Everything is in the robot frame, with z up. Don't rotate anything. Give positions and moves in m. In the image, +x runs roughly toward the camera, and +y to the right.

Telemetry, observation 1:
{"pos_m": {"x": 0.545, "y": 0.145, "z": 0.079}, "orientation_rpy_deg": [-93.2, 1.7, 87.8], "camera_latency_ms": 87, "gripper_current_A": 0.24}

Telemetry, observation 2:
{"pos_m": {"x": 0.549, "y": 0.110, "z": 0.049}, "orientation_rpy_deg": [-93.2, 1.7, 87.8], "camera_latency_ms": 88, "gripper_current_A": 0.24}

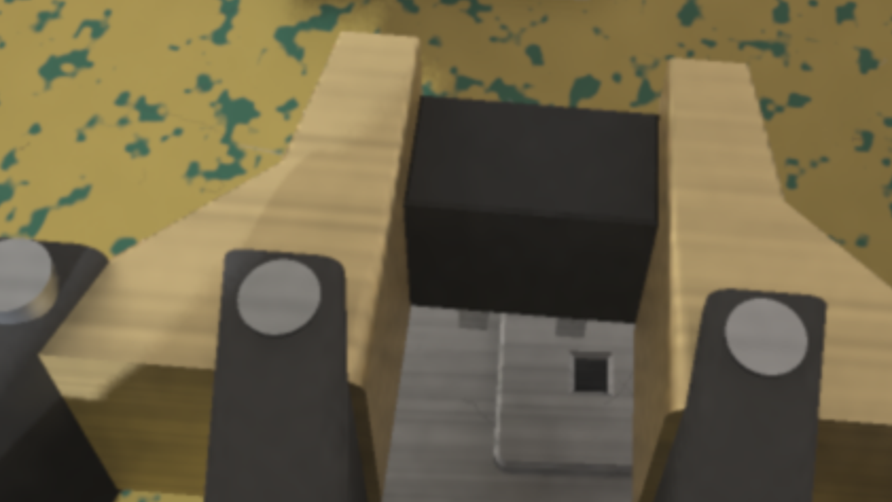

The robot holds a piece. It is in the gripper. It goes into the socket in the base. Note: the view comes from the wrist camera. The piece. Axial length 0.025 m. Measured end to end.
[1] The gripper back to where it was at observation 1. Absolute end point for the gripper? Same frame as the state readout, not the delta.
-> {"x": 0.545, "y": 0.145, "z": 0.079}
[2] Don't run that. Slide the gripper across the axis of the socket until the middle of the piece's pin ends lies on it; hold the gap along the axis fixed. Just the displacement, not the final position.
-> {"x": 0.000, "y": 0.010, "z": 0.000}
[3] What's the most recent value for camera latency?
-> 88 ms
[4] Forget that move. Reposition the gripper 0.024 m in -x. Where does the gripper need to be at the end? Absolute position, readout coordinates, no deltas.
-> {"x": 0.525, "y": 0.110, "z": 0.049}
